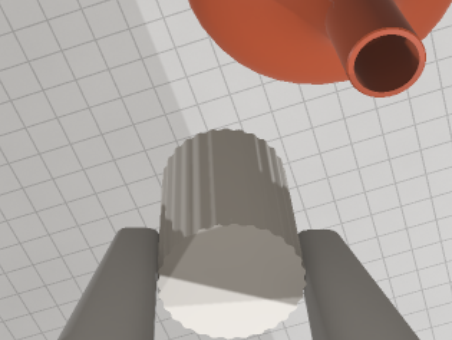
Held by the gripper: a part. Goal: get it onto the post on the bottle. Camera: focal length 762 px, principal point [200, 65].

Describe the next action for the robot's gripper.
Swing the part's tail end 4° away from the viewer, pivoting on its leading end. Shift the part 30.2 mm to the right and 4.5 mm toward the viewer. Then push it straight on.
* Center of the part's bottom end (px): [224, 181]
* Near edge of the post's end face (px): [377, 30]
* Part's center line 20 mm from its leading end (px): [230, 268]
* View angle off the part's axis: 35°
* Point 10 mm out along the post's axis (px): [405, 96]
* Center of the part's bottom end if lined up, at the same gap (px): [406, 98]
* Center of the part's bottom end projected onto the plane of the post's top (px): [218, 142]
